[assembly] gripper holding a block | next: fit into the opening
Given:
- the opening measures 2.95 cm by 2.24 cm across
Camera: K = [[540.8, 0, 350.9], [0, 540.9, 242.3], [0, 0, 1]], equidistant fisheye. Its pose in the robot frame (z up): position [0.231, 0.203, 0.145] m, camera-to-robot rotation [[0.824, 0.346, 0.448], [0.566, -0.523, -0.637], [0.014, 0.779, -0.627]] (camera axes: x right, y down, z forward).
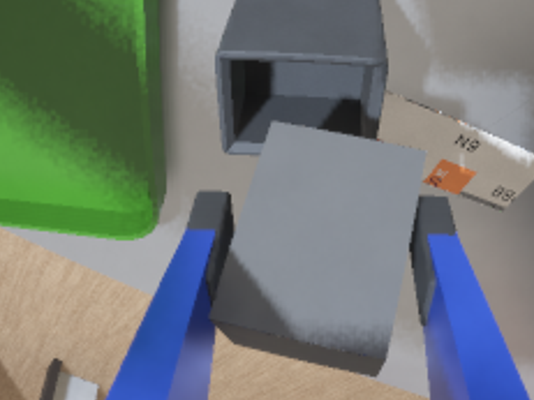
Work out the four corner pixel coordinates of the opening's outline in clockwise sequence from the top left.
(228, 64), (374, 71), (362, 153), (233, 146)
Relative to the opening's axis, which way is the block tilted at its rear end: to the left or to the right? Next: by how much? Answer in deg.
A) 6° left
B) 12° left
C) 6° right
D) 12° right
B
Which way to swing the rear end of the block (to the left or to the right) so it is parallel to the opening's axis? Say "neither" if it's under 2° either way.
Right
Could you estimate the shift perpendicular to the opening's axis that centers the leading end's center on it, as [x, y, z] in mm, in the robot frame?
[-9.4, -4.2, 0.0]
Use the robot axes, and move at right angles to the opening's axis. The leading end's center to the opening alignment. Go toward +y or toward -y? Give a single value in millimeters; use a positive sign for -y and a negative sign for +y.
4
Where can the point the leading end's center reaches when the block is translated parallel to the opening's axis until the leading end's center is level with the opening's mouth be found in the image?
(346, 116)
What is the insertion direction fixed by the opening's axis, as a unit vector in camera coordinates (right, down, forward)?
[-0.01, -0.78, 0.63]
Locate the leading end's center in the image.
(347, 164)
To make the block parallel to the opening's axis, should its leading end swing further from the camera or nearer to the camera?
Further
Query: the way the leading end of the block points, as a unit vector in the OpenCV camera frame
[0.21, -0.91, 0.36]
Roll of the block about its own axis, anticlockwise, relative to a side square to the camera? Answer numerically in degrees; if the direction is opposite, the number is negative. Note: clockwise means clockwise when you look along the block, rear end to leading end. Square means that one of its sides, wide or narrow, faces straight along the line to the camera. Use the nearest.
6
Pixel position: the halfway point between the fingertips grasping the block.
(321, 215)
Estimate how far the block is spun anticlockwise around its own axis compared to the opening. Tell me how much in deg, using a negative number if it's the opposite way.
2
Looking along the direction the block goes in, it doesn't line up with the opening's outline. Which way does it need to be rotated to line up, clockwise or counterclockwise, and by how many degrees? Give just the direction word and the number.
clockwise 2
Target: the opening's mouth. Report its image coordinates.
(299, 110)
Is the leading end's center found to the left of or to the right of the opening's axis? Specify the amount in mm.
Right, 10 mm
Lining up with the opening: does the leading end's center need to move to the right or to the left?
Left
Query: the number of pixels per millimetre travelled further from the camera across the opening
3.7
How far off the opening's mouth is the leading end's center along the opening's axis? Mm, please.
15 mm
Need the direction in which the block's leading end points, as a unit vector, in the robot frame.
[0.03, 0.36, -0.93]
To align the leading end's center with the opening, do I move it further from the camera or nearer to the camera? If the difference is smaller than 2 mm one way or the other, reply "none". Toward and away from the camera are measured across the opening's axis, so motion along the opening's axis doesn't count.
none
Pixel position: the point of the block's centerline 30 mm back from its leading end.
(310, 310)
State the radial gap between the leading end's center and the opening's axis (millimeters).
10 mm
